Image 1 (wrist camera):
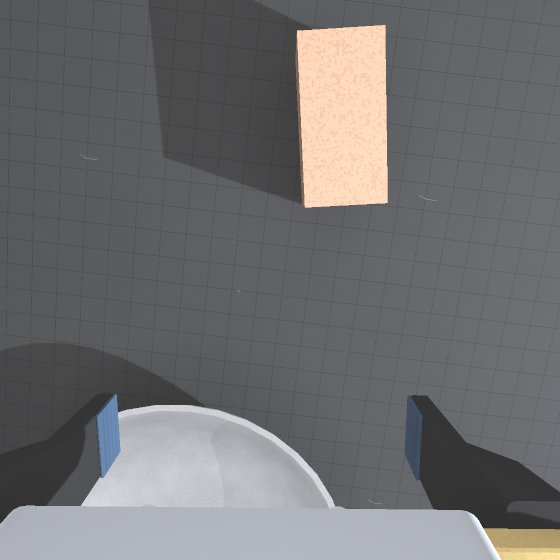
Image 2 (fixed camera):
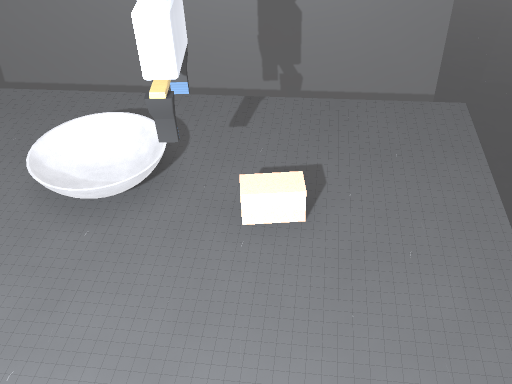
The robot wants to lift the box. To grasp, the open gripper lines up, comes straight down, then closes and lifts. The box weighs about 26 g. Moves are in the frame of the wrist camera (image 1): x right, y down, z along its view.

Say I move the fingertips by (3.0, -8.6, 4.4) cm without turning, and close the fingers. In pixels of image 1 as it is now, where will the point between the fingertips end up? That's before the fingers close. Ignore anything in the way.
(340, 174)

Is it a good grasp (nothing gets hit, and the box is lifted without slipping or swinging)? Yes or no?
No

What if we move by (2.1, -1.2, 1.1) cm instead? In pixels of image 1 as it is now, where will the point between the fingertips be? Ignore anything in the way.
(327, 378)

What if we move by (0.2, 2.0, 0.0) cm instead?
(269, 487)

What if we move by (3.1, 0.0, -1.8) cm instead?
(373, 443)

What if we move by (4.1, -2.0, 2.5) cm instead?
(379, 346)

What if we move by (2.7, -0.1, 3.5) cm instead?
(336, 392)

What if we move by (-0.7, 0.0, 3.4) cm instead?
(247, 396)

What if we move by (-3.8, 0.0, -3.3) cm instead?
(97, 464)

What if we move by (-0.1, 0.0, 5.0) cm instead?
(264, 387)
